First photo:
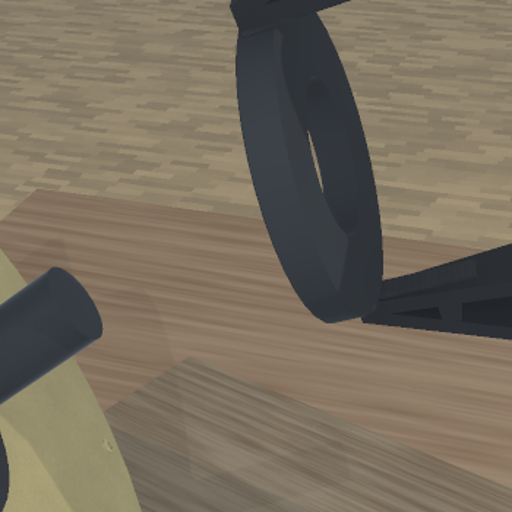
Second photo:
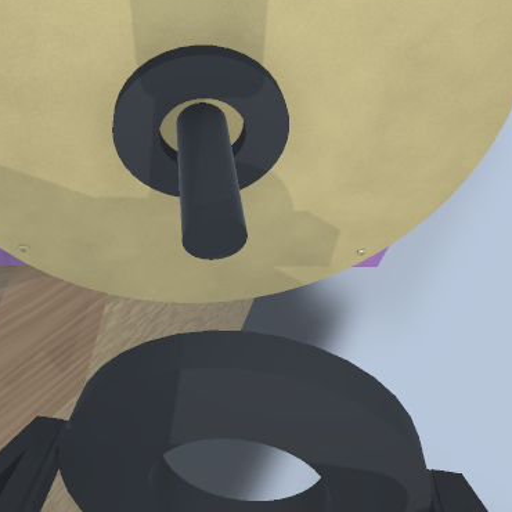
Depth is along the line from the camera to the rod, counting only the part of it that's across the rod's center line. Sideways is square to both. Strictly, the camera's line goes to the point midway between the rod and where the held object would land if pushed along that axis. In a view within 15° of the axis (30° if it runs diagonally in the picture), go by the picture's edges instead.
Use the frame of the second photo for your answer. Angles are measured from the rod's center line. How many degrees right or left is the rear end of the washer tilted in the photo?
12° left.
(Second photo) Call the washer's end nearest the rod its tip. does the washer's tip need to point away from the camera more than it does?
no
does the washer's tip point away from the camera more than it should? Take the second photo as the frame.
yes
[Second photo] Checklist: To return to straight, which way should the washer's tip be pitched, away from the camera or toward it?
The tip should be pitched 15° toward the camera.
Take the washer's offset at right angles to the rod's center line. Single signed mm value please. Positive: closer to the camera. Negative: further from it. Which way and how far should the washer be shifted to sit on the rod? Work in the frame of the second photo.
-5.8
